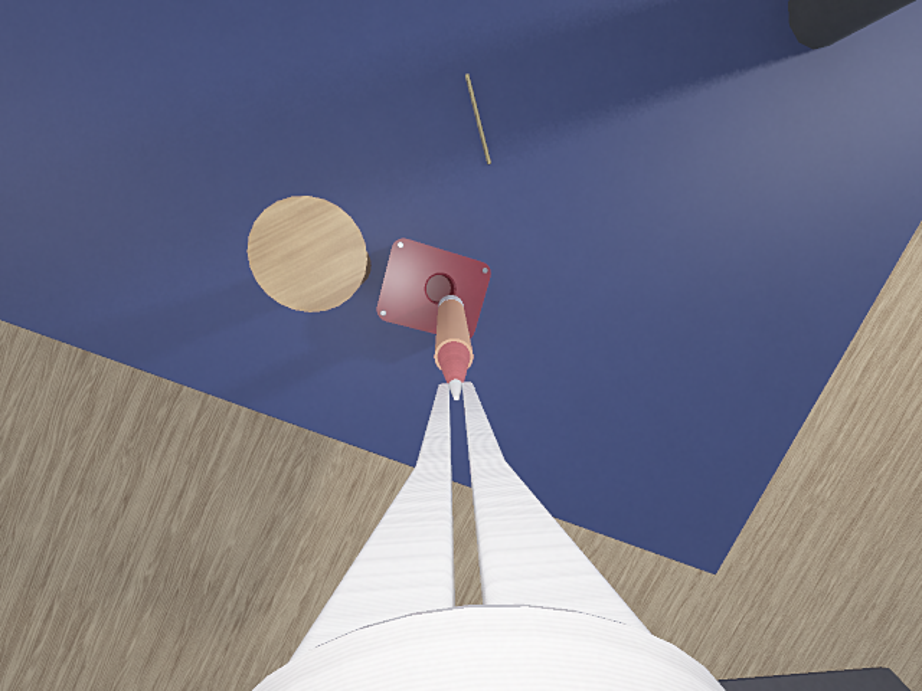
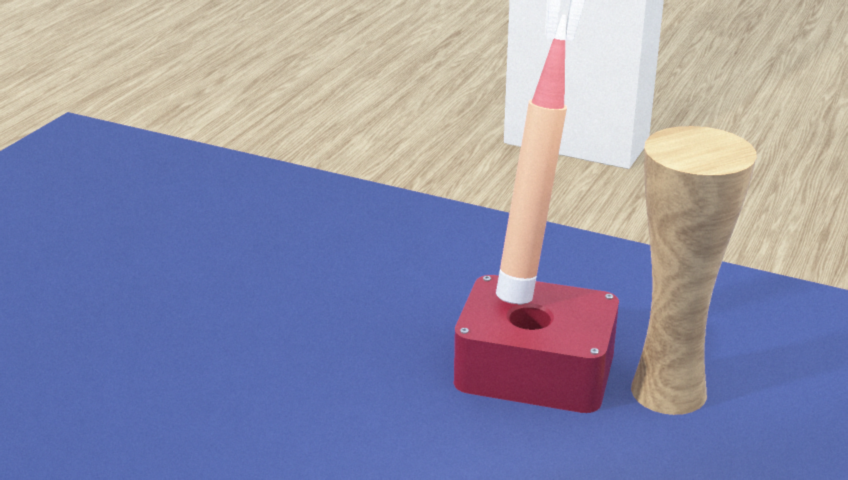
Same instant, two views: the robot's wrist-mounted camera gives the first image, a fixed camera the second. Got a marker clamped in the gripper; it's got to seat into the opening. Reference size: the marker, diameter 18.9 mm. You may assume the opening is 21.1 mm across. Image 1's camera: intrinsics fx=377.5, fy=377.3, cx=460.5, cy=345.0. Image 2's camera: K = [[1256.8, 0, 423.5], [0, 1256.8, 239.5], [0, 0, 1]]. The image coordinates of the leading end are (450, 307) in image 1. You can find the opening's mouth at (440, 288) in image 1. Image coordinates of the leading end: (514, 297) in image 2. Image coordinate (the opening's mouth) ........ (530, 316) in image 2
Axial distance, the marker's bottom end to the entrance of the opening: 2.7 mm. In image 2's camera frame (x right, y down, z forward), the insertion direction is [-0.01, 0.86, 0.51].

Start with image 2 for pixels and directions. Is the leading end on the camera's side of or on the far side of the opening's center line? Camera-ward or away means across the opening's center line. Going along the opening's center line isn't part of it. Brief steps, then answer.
Leading end at (514, 297), opening at (530, 316)
Gap along the axis ≈ 2.7 mm
Pushed straight in, it lands at (513, 301)
Its miss has a component of 13.7 px away from the camera
Scale that way ≈ 1.08 px/mm
Offset = 13.7 / 1.08 = 12.7 mm
Answer: far side

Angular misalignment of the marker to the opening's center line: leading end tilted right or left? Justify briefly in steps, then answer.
Leading end at (514, 297)
50 mm back along its center line: (529, 206)
If it were straight, that would be at (518, 212)
The difference has a component of 11.3 px right
At about 2.01 px/mm, that's 11.3 / 2.01 = 5.6 mm
Its tail end leans asin(5.6 / 50) = 6° that way, so its leading end points left
Answer: left

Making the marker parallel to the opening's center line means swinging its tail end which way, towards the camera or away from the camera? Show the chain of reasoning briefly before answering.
If it were straight, the marker would be seen about 57° from end-on
It's seen about 67° from end-on
Its tail end leans 67 - 57 = 10° away from the camera, so its leading end points towards the camera
Answer: towards

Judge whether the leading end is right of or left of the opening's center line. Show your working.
Leading end at (514, 297), opening at (530, 316)
Gap along the axis ≈ 2.7 mm
Pushed straight in, it lands at (513, 301)
Its miss has a component of 17.2 px left
Scale that way ≈ 1.96 px/mm
Offset = 17.2 / 1.96 = 8.8 mm
Answer: left

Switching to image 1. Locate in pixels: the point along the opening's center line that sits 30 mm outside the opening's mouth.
(445, 290)

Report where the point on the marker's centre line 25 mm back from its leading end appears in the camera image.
(451, 315)

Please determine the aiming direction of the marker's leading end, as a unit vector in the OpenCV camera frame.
[-0.04, -0.33, 0.94]

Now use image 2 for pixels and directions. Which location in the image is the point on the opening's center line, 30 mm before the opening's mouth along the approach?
(533, 266)

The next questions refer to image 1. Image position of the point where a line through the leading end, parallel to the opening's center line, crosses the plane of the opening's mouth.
(450, 307)

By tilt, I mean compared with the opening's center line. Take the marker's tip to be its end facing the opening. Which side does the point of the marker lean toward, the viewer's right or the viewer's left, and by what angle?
The viewer's right, 7°
